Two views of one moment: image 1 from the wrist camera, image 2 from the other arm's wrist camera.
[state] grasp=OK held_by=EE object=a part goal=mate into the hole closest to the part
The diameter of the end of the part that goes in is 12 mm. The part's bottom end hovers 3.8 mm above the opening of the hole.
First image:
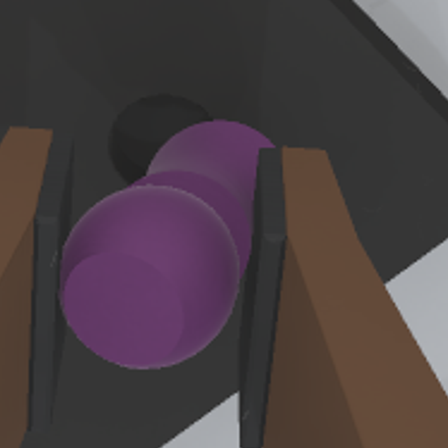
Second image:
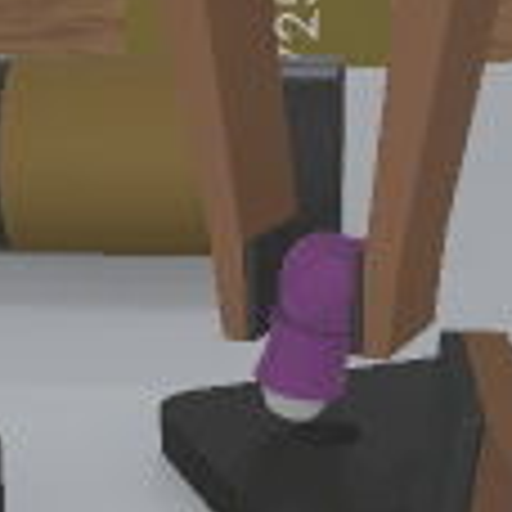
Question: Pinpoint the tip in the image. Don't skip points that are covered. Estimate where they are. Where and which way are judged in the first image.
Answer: (230, 170)

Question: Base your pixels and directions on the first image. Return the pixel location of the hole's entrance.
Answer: (165, 147)

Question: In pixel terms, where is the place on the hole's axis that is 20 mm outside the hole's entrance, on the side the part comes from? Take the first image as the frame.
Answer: (154, 231)

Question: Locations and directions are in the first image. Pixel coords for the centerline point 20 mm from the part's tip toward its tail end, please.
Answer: (171, 247)

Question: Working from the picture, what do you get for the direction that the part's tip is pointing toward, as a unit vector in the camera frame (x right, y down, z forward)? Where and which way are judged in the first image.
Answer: [0.38, -0.38, 0.84]

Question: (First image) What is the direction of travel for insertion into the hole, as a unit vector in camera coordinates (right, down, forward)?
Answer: [0.11, -0.44, 0.89]

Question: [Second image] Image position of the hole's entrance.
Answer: (327, 432)

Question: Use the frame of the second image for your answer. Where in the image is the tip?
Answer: (290, 406)

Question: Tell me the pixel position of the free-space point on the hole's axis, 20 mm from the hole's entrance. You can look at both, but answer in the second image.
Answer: (328, 330)

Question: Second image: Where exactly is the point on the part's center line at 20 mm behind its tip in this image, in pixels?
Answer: (319, 313)

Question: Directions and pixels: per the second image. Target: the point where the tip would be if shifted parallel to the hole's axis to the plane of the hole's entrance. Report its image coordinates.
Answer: (290, 425)

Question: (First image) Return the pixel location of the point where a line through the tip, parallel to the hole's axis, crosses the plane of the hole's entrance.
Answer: (231, 155)

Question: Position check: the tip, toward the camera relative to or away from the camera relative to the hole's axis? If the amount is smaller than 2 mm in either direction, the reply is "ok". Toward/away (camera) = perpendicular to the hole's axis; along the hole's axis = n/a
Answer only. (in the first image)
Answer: ok

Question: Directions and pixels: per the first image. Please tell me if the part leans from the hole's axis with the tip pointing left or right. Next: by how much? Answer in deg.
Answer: 16° right

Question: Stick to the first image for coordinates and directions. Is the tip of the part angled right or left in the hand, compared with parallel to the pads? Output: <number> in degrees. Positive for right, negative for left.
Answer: 18

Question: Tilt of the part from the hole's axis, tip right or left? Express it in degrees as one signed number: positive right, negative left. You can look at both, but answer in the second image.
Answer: -15

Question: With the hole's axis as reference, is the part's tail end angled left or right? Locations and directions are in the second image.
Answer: right

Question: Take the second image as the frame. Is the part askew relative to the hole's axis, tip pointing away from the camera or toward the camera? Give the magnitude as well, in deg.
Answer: 8° away

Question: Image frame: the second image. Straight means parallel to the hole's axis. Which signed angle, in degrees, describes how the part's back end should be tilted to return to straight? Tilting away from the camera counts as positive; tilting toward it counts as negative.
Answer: +8°

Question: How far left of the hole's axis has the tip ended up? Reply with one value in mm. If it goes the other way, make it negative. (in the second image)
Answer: 6.8

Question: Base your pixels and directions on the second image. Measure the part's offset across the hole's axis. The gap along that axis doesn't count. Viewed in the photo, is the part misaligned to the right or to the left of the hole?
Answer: Left
